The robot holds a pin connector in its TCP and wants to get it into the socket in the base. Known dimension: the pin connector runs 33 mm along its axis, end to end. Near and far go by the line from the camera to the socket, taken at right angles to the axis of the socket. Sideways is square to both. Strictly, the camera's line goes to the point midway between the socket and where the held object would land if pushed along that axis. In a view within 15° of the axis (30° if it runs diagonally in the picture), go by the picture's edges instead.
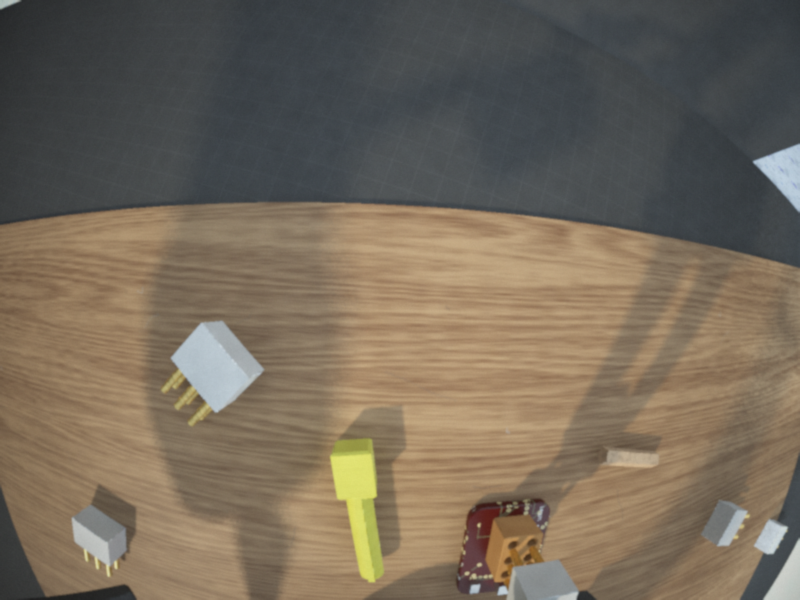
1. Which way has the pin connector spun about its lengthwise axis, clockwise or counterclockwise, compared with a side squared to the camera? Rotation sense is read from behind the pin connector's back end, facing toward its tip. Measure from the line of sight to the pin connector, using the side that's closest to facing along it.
clockwise

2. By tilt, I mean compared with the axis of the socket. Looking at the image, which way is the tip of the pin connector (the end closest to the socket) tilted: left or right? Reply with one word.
right

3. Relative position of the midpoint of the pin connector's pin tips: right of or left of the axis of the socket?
left

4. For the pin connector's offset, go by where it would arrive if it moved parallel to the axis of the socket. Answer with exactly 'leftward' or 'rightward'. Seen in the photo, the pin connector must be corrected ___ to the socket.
rightward

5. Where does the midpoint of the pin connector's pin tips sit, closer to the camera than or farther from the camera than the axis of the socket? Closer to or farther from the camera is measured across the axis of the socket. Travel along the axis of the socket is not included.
farther

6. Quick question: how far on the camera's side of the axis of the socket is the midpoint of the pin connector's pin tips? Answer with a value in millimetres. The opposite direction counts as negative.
-1.3
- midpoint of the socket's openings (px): (519, 559)
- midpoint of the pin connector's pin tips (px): (520, 565)
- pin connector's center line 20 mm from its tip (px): (535, 597)
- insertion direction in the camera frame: [-0.05, 0.01, 1.00]
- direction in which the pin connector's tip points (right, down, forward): [0.00, 0.03, 1.00]
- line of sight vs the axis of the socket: 45.9°
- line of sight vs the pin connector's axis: 44.1°
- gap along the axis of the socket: 2.4 mm
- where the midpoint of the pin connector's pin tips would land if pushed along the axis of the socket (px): (518, 562)
